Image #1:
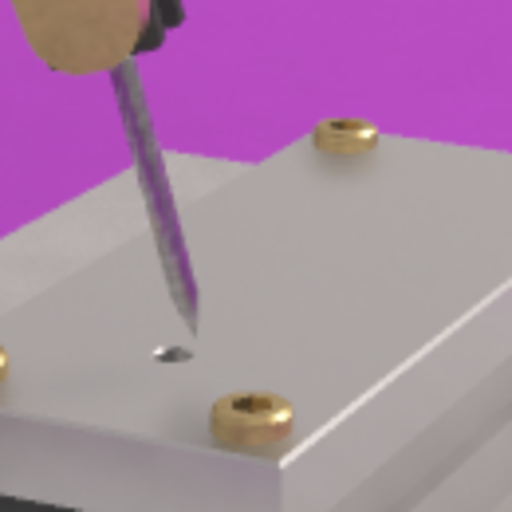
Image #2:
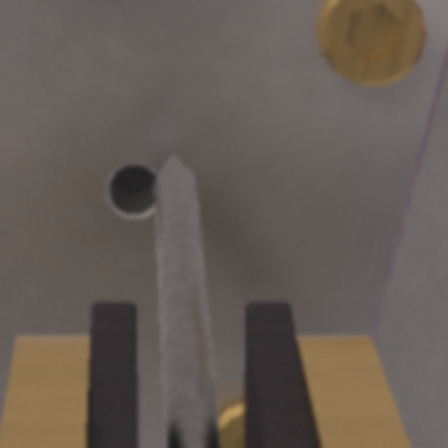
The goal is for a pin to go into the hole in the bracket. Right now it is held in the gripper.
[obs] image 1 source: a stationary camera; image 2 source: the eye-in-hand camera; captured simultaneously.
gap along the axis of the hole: 2.9 mm
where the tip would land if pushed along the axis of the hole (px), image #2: [172, 150]
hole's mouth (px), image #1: [173, 354]
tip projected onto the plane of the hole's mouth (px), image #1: [195, 366]
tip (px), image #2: [173, 158]
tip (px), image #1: [195, 335]
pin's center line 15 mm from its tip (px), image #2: [181, 278]

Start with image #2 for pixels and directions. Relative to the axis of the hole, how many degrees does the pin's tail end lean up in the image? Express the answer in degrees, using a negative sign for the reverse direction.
-15
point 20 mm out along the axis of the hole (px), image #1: [174, 134]
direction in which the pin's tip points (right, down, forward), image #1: [0.24, 0.96, 0.14]
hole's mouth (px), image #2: [134, 190]
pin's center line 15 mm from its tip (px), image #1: [151, 171]
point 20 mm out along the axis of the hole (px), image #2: [137, 263]

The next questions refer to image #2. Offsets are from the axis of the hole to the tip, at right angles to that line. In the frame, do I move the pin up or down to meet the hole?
down

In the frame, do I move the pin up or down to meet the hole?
down

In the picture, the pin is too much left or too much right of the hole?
Too much right
